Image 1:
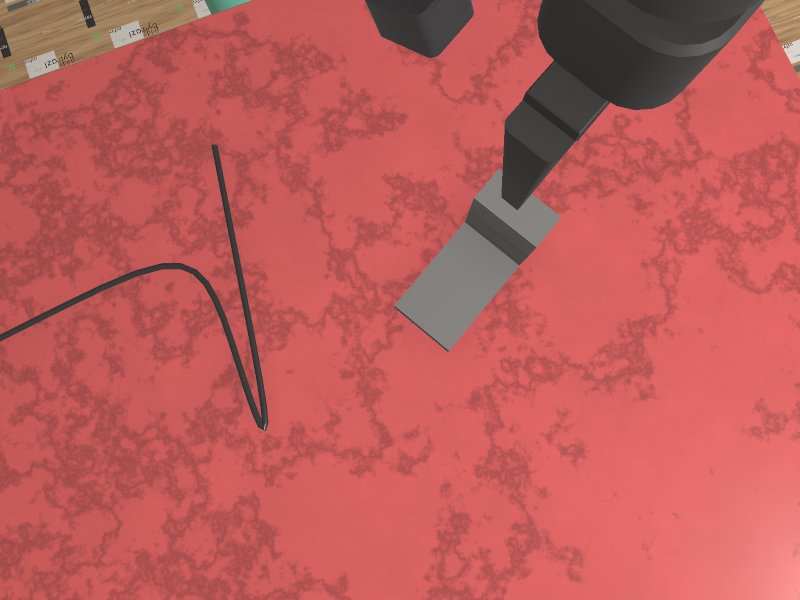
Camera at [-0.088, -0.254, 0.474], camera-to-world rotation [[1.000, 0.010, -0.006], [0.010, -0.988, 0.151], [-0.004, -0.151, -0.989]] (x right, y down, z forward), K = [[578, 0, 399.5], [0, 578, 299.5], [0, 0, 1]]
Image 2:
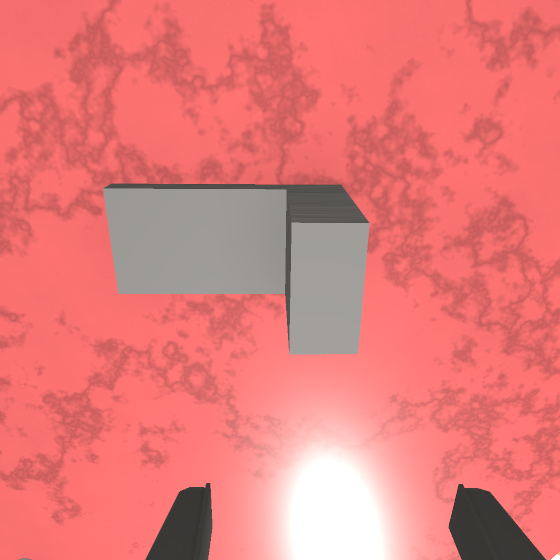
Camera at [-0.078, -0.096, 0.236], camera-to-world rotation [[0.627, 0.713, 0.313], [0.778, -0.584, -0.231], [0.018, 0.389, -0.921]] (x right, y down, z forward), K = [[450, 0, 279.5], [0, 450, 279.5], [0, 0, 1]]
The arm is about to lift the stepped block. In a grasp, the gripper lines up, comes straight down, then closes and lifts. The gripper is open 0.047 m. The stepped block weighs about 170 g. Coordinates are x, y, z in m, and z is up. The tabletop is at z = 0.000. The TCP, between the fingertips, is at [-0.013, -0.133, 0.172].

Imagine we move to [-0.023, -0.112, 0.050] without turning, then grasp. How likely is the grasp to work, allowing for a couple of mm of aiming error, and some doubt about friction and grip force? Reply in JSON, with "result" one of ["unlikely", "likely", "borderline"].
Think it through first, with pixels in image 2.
Open fingertips: [268, 223] and [378, 225]
Their height above the table: 0.050 m
Way in: clear.
The fingers overlap it by 0.023 m from their tips.
Width at the pads: 0.028 m
Once gripped, the pads press on it head-on.
Weight: about 170 g
Center of mass: [273, 252], 0.030 m horizontally from the middle of where it's gripped
The pads can hold that.
Answer: {"result": "likely"}

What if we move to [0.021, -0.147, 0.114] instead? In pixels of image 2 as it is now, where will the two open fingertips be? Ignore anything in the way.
[267, 433] and [403, 434]

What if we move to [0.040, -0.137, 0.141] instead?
[335, 518] and [492, 518]

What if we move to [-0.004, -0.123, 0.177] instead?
[284, 525] and [536, 525]

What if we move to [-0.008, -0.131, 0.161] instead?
[238, 467] and [453, 468]
